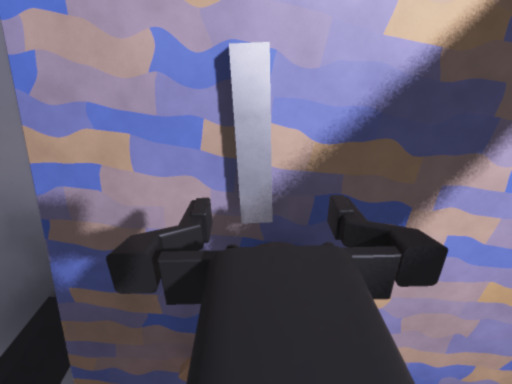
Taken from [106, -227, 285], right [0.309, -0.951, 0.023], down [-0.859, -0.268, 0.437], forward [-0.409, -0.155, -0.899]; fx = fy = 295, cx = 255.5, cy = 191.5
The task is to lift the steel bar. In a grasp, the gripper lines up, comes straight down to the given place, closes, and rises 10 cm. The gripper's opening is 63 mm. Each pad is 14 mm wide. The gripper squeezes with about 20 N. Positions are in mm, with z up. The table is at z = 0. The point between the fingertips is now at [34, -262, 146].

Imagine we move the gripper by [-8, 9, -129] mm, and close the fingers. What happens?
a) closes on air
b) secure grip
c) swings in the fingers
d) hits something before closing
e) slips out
b

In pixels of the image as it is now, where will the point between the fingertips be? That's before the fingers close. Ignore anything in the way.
[249, 147]

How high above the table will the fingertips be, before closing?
17 mm
